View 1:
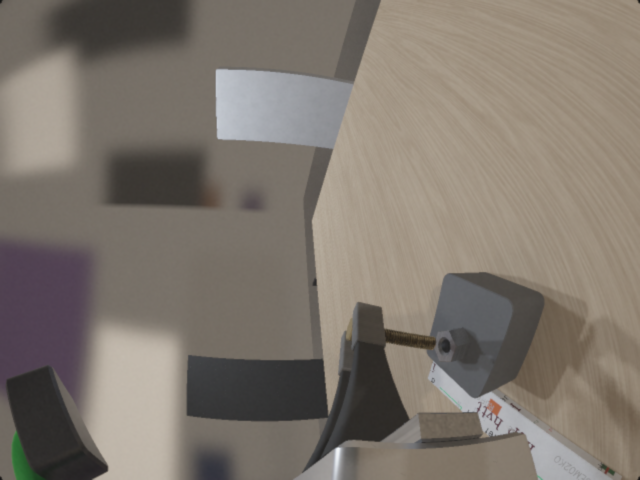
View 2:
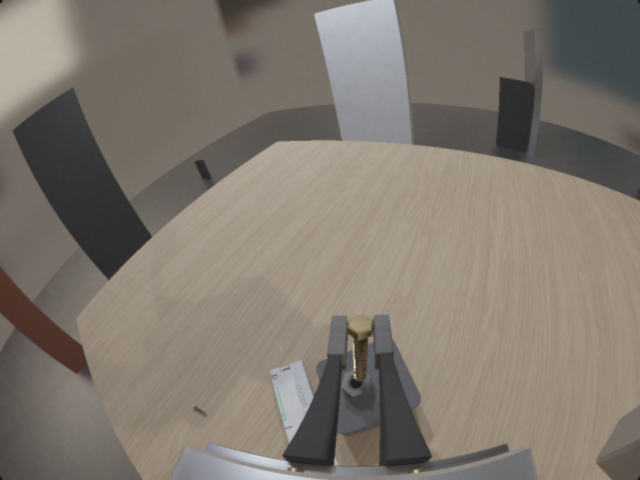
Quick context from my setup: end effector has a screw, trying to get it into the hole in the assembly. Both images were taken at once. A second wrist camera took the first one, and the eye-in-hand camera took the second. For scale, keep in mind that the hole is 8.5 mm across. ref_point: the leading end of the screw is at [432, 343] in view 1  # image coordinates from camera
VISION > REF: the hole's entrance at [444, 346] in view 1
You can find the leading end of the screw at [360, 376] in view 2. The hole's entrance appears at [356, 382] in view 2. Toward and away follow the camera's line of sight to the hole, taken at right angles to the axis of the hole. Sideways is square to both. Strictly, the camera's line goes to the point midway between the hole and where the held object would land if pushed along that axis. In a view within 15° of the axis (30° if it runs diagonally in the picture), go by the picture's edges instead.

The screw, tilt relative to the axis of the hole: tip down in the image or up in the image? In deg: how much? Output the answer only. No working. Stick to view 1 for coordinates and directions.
Down, 17 degrees
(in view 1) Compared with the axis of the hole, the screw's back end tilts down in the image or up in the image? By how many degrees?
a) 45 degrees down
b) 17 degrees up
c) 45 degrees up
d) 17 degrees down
b
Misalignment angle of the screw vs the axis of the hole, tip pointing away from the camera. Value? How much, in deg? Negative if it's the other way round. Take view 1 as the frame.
-6
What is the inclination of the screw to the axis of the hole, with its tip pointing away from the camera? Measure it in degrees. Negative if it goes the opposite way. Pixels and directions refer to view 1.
-6
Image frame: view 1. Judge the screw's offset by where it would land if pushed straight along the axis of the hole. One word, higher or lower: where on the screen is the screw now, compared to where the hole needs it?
higher
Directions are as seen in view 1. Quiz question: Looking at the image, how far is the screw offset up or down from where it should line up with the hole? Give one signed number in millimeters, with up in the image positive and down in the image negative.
+3.1 mm
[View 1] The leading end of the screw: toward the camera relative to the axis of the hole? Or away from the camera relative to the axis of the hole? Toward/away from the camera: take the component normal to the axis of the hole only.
Toward
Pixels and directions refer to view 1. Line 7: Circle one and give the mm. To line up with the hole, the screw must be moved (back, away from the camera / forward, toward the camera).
Back, away from the camera, 2.1 mm
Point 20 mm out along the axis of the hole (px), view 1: [416, 352]
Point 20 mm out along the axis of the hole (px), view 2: [353, 374]
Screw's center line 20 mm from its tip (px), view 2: [360, 357]
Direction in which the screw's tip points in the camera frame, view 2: [0.10, 0.90, 0.42]
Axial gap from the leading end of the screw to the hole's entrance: 9.7 mm
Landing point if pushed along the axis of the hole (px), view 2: [361, 380]
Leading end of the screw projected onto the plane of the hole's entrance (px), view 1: [445, 340]
